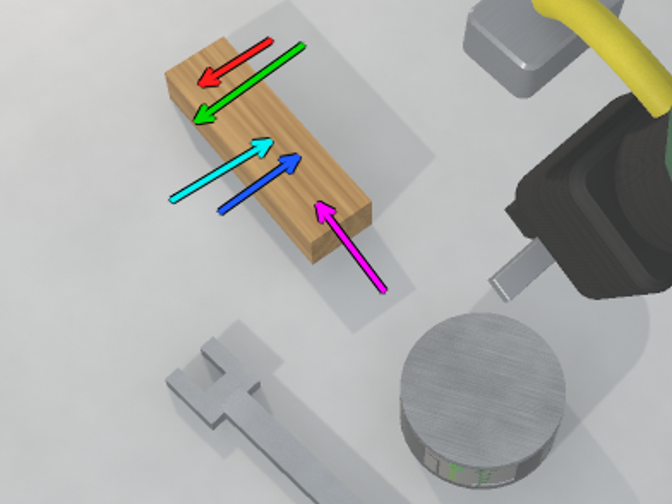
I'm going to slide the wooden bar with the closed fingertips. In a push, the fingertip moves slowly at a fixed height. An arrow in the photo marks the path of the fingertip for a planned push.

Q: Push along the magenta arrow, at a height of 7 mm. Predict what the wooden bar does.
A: It slides along with almost no turn.
